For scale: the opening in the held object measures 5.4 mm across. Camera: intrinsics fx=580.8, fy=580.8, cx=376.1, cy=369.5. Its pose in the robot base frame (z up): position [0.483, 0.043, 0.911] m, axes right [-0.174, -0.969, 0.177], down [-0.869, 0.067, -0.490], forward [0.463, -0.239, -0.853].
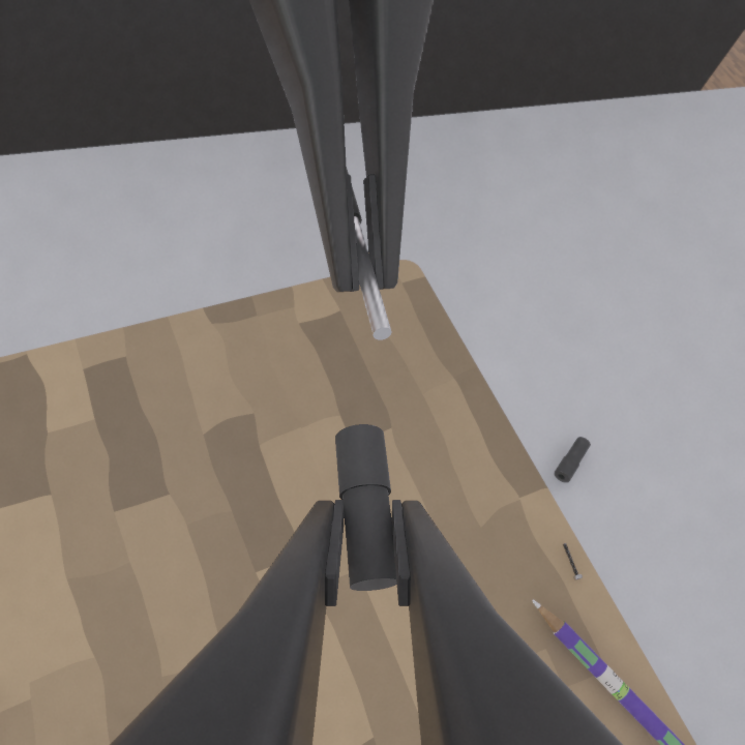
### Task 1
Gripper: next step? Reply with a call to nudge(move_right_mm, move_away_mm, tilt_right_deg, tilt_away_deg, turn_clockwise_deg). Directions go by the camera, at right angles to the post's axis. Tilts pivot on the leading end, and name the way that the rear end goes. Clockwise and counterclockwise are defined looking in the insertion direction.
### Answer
nudge(11.9, -4.6, 6, -4, 0)

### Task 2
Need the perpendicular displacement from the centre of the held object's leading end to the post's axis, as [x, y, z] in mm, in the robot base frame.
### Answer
[1.2, -10.1, 7.6]

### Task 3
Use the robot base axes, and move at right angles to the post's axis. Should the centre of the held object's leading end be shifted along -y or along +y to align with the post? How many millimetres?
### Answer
-y, 10 mm

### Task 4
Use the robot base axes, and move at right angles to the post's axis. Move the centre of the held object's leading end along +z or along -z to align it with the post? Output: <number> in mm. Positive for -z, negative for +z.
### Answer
-8

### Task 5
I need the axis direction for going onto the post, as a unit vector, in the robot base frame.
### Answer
[0.99, 0.00, -0.16]

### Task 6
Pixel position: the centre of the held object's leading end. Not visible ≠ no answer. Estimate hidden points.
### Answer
[359, 435]

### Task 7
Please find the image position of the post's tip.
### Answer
[382, 333]

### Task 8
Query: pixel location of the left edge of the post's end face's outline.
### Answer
[373, 335]

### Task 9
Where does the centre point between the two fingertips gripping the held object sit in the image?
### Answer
[368, 511]

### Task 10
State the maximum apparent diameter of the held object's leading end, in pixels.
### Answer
49 px

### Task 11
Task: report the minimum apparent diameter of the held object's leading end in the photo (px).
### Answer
22 px

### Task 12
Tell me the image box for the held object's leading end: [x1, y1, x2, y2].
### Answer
[334, 423, 383, 445]

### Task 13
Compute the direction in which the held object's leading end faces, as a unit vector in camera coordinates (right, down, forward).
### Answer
[-0.11, -0.84, 0.53]

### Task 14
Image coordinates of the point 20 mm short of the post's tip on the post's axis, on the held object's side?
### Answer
[399, 394]

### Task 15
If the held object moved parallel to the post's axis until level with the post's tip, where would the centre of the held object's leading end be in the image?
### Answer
[342, 354]

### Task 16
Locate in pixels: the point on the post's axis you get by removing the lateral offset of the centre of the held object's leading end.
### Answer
[404, 413]
